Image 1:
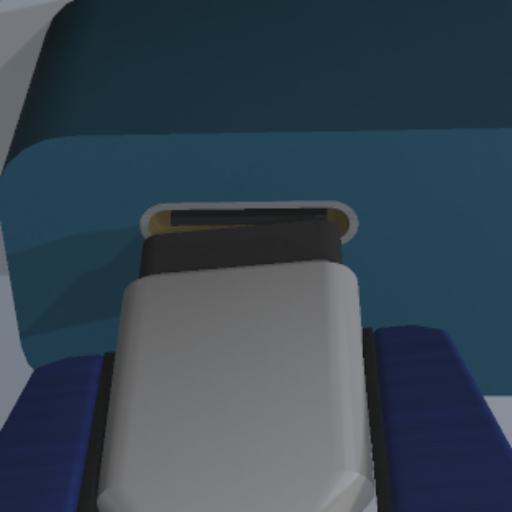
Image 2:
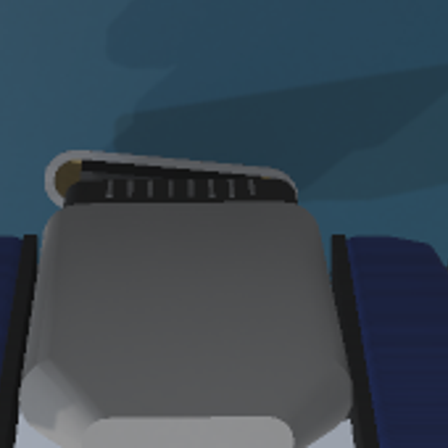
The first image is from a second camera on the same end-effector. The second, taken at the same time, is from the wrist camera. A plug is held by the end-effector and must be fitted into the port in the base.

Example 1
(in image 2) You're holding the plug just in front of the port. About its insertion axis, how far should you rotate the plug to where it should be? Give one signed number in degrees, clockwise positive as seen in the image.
+6.2°

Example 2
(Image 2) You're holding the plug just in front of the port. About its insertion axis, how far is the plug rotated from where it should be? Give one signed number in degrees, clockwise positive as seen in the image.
-6.2°

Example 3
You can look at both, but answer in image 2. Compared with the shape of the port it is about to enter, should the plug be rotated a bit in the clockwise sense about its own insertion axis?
Yes

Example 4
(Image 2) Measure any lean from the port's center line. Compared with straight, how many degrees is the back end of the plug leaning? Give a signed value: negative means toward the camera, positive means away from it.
-5.7°

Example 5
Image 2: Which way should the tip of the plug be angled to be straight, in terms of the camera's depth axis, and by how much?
Toward the camera, 5.7°

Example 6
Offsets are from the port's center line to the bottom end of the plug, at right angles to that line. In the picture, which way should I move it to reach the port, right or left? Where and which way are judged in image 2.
left
